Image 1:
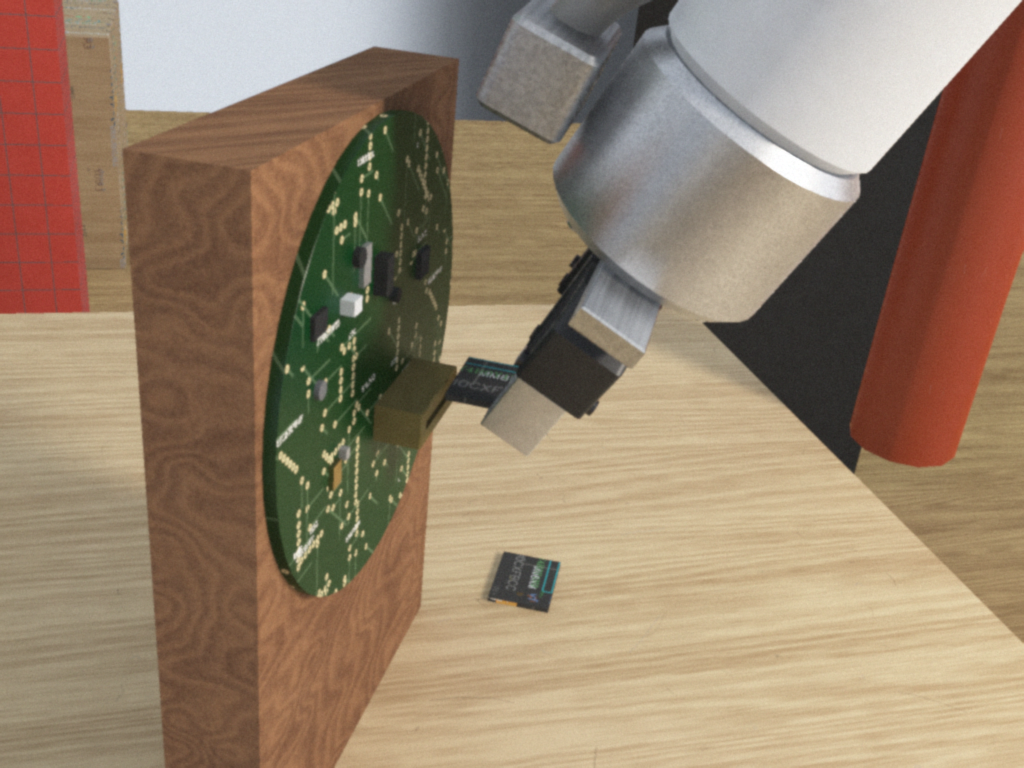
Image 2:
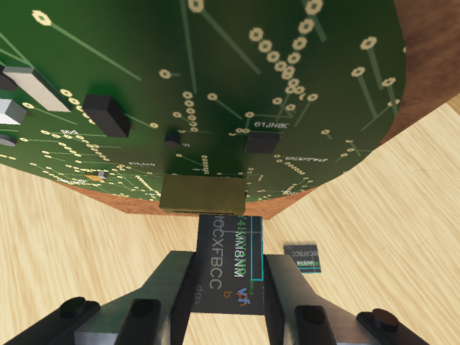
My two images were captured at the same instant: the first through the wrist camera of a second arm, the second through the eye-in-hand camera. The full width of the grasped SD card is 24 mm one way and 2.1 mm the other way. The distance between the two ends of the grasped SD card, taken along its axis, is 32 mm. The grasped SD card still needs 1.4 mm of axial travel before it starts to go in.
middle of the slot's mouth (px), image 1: (439, 406)
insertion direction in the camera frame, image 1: [-0.97, -0.19, 0.17]
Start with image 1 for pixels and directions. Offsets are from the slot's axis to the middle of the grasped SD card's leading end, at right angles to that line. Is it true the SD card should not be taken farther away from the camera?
Yes
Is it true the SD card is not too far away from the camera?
No
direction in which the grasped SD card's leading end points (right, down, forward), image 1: [-0.97, -0.19, 0.17]
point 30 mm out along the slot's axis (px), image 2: (196, 297)
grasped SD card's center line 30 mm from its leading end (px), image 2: (227, 306)
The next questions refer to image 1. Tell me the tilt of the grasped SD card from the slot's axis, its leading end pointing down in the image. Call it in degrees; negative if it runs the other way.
0
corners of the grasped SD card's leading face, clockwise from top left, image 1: (468, 356), (468, 362), (444, 399), (444, 393)
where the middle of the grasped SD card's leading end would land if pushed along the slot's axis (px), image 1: (452, 376)
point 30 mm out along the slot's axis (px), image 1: (541, 427)
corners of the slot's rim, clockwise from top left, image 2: (171, 210), (233, 213), (233, 214), (173, 212)
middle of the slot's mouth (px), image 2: (203, 212)
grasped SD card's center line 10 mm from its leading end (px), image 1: (489, 383)
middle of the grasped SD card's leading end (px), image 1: (456, 377)
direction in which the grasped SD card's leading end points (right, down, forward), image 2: [0.03, -0.93, 0.37]
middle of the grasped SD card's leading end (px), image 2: (230, 215)
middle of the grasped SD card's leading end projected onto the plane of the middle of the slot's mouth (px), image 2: (230, 211)
